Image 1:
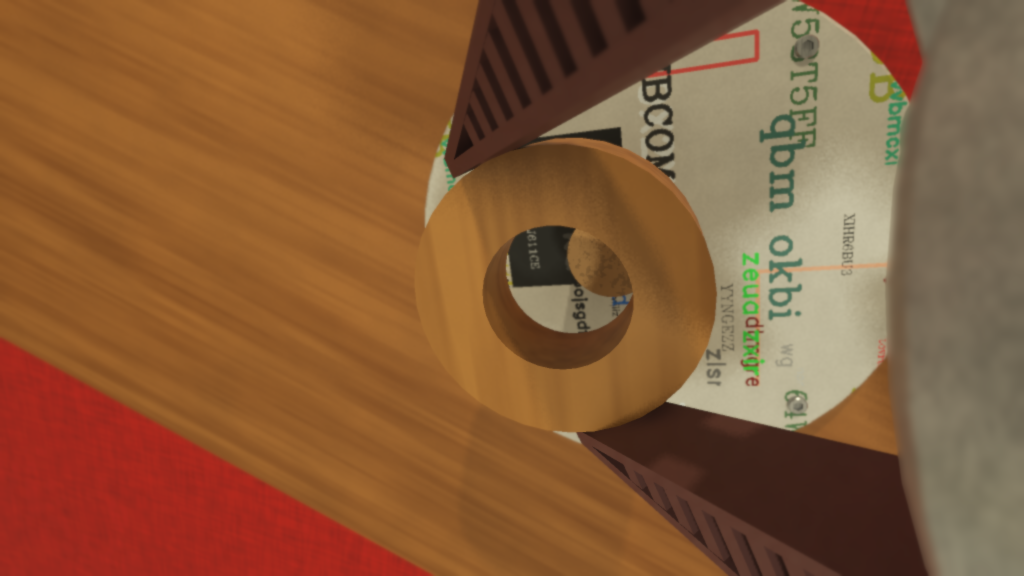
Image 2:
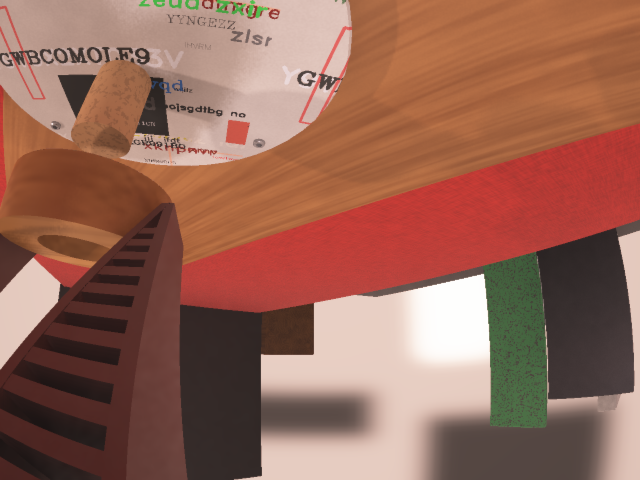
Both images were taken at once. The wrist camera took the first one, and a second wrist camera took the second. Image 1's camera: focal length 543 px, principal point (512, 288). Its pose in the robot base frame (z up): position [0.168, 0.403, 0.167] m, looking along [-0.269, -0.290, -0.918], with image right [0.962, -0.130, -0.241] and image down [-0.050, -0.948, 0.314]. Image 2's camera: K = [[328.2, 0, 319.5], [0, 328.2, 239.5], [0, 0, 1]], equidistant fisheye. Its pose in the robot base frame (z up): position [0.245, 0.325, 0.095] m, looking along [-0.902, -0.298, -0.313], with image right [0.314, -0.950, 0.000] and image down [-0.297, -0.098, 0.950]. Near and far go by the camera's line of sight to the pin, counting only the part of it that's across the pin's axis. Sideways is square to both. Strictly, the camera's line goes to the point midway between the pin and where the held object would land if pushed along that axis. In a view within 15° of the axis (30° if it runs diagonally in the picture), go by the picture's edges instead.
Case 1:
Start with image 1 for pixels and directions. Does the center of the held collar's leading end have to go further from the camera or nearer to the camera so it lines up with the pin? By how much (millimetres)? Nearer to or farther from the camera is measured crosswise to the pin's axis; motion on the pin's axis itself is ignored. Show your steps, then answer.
Image 1: leading end at (569, 272), pin at (611, 255)
Image 2: leading end at (91, 195), pin at (100, 141)
Let g be the gap along the axis, d the offset away from image 1's camera, and s the offset to the right in image 1
s ≈ -7.4 mm
In image 1 it looks 5.9 mm out along the axis: 0.27 g + 0.96 d + 0.1 s = 5.9
In image 2 it looks 17.0 mm out along the axis: 0.87 g - 0.01 d - 0.49 s = 17.0
Solving: g = 15.4 mm, d = 2.6 mm
Answer: nearer, 2.6 mm

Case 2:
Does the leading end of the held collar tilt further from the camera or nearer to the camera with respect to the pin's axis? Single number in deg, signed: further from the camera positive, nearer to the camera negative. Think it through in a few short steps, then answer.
If it were straight, the held collar would be seen about 19° from end-on
It's seen about 19° from end-on
Its tail end leans 19 - 19 = 0°
Answer: 0

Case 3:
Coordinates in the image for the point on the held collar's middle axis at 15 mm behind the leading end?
(558, 295)

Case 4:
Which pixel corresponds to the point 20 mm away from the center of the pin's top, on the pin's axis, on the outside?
(604, 280)

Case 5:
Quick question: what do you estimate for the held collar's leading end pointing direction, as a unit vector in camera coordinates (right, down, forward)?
[0.24, -0.31, 0.92]

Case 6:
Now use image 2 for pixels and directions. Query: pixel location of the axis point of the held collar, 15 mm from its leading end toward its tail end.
(81, 240)

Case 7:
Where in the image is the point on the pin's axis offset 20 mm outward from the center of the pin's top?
(82, 199)

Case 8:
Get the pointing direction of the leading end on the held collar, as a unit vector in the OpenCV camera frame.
[0.00, -0.95, 0.31]

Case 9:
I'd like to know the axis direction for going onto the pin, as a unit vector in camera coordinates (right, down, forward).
[0.00, -0.95, 0.31]

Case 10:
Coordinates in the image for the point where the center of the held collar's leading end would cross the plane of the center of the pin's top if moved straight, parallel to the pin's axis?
(103, 154)

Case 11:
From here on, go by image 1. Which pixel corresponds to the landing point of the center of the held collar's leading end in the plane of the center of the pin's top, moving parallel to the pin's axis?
(578, 254)

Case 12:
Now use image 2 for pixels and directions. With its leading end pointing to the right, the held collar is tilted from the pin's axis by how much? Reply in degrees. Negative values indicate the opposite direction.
0

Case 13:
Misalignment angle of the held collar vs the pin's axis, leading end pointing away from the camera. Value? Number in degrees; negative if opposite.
0
